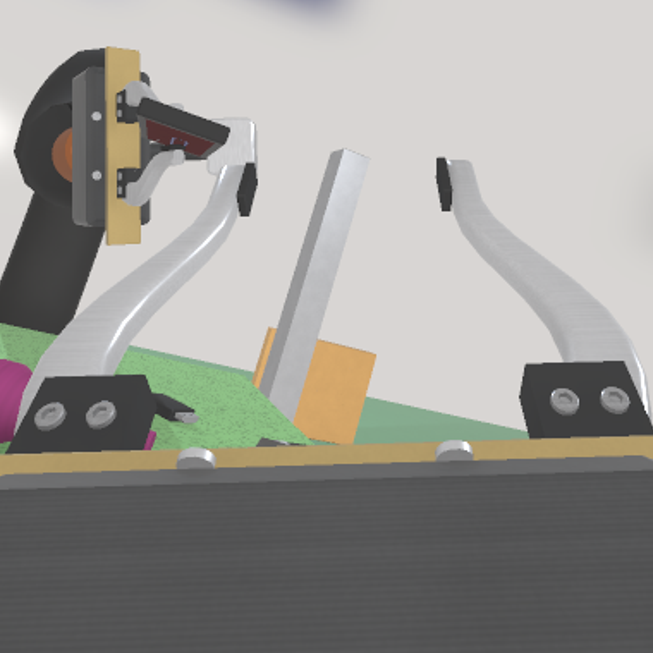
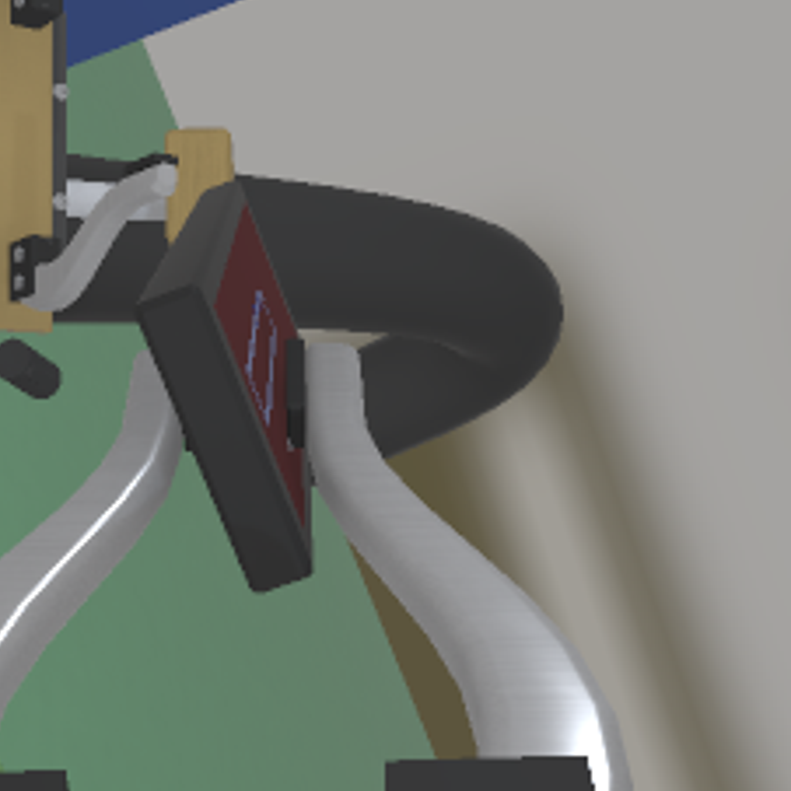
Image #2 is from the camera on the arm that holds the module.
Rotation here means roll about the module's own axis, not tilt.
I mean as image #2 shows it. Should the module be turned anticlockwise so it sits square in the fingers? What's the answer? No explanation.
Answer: No

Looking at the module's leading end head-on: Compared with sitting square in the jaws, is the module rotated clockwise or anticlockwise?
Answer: Clockwise
